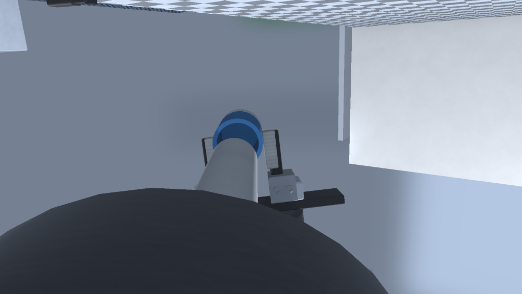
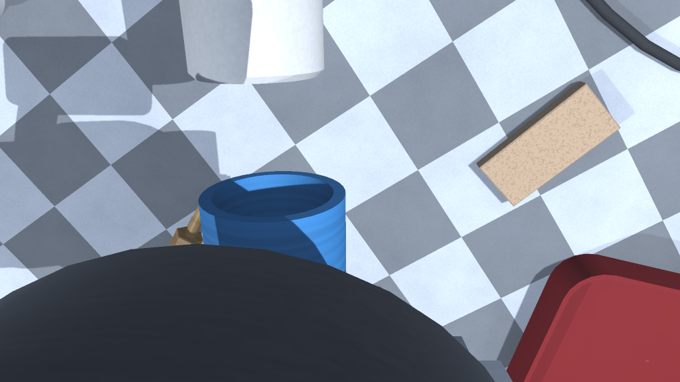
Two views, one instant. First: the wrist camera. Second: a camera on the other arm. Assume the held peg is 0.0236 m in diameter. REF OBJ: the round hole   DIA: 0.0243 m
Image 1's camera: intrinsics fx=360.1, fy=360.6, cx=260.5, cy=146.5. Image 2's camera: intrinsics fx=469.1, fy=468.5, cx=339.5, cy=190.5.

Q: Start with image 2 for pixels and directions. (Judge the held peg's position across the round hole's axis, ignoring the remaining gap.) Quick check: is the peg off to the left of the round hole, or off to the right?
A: It's off to the left.

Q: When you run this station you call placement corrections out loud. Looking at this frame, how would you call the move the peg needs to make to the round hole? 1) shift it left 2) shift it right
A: 2

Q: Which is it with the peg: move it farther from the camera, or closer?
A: Move it farther from the camera, 2.9 mm.

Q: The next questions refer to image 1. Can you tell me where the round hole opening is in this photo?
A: (237, 143)

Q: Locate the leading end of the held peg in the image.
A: (234, 159)

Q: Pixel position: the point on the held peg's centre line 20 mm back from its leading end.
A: (231, 171)

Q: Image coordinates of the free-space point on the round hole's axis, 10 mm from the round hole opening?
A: (236, 147)

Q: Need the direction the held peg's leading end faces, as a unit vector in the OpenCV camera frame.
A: [-0.01, -0.23, 0.97]

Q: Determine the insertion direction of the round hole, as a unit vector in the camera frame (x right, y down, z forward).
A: [-0.01, -0.23, 0.97]

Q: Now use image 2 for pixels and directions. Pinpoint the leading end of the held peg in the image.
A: (258, 76)

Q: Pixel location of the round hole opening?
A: (273, 193)

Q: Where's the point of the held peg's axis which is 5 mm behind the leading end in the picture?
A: (255, 46)

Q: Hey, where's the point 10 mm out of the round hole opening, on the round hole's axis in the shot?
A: (270, 144)

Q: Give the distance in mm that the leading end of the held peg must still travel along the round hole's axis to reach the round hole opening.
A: 23.3 mm

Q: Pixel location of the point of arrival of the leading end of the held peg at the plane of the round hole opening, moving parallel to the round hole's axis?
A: (266, 198)

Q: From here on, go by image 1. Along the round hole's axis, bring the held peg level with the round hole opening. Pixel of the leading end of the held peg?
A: (236, 149)

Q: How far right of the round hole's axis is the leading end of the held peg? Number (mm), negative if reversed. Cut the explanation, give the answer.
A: -0.6
